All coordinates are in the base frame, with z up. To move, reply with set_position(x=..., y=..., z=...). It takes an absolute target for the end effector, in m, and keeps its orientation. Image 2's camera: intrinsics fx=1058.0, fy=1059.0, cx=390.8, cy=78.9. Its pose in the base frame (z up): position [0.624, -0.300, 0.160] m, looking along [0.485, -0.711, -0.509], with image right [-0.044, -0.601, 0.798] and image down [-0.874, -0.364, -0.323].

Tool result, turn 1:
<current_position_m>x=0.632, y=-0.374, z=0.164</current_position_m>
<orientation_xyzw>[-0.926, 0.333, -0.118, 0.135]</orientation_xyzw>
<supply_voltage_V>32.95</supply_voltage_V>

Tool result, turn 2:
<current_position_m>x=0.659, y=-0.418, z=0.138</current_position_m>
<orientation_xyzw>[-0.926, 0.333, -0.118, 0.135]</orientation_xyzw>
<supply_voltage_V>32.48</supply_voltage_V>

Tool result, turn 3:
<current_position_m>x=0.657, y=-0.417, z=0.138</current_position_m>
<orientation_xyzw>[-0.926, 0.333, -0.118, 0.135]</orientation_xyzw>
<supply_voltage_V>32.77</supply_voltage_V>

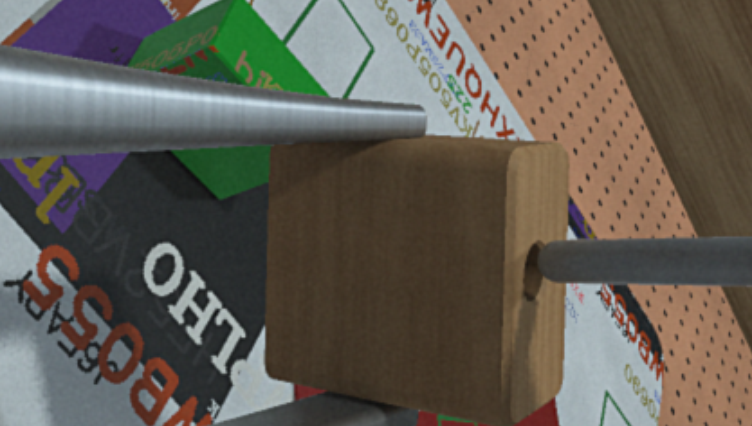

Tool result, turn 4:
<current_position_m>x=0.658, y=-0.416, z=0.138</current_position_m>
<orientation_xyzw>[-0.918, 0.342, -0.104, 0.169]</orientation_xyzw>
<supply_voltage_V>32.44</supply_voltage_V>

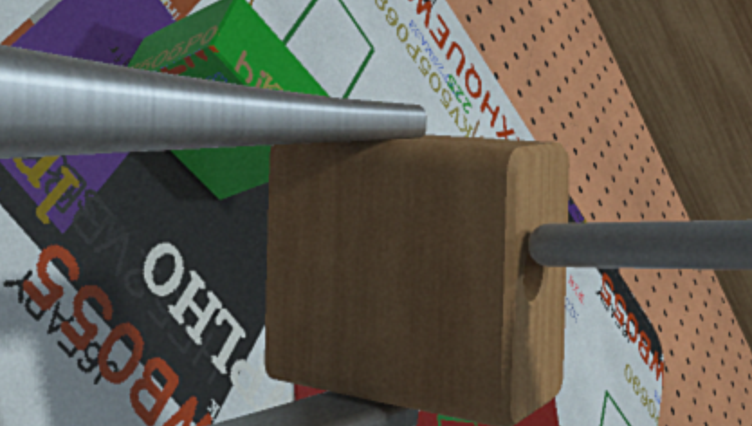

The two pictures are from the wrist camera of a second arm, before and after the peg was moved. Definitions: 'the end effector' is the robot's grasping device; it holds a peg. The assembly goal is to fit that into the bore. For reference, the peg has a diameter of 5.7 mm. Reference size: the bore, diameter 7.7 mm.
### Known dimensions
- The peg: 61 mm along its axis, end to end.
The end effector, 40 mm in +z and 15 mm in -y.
set_position(x=0.658, y=-0.431, z=0.178)
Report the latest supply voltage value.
32.44 V
